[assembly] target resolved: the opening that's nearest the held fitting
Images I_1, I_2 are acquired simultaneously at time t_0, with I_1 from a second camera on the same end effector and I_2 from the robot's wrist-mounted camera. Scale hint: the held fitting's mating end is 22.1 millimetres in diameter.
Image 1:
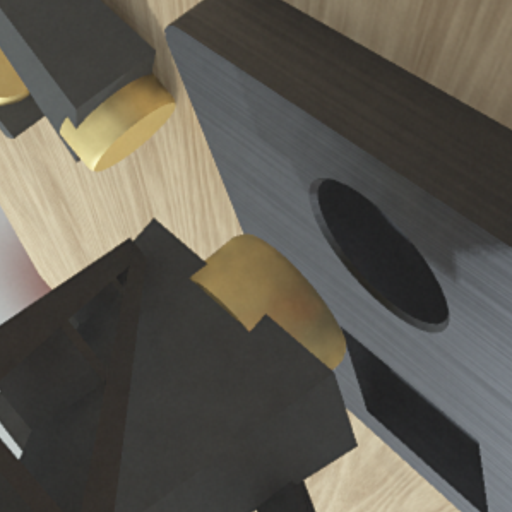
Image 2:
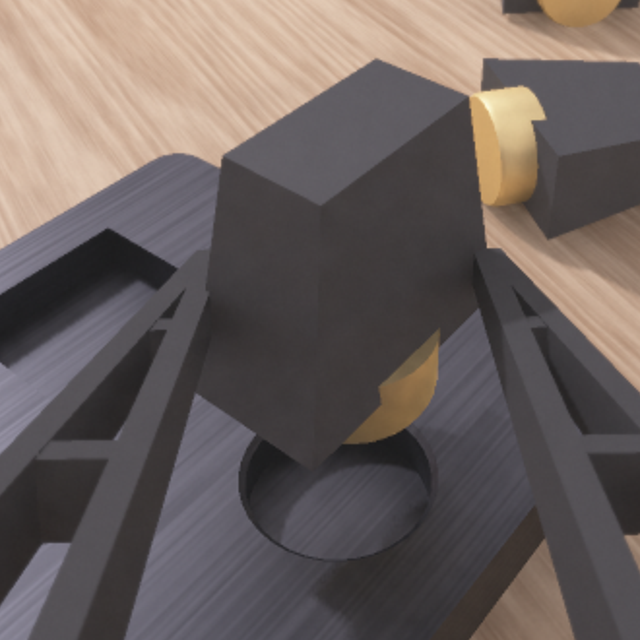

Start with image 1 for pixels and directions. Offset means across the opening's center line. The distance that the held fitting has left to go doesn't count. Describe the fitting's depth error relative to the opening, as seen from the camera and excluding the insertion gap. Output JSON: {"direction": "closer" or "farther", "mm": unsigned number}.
{"direction": "farther", "mm": 5.4}
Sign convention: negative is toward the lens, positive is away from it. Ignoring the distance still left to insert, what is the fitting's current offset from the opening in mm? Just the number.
5.4
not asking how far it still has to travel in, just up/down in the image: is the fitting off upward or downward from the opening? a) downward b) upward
b
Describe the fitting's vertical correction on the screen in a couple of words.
Move it down
